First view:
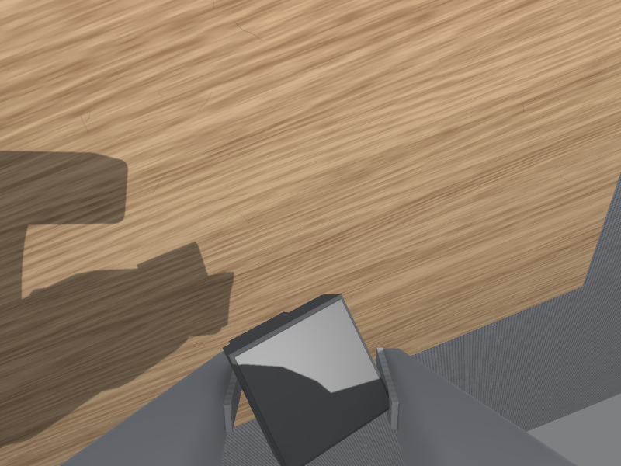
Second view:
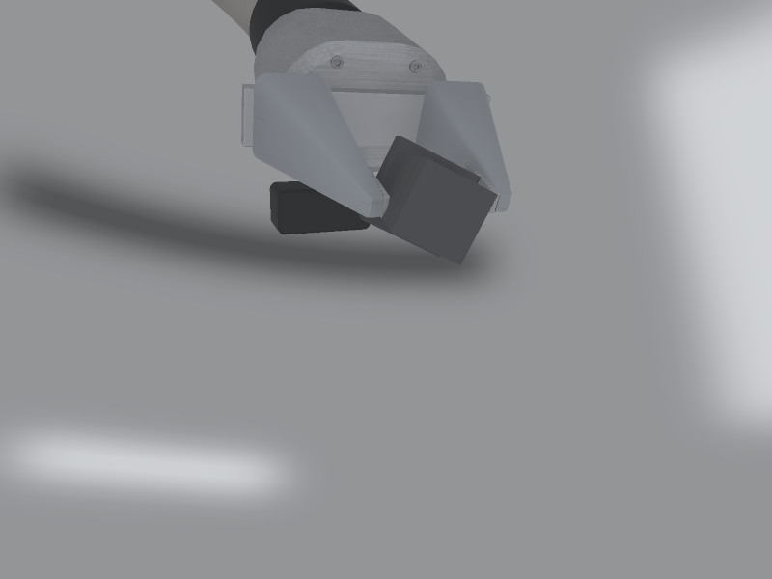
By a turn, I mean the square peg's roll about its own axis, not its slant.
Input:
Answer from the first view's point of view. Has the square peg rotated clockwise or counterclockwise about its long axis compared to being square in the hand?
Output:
Counterclockwise
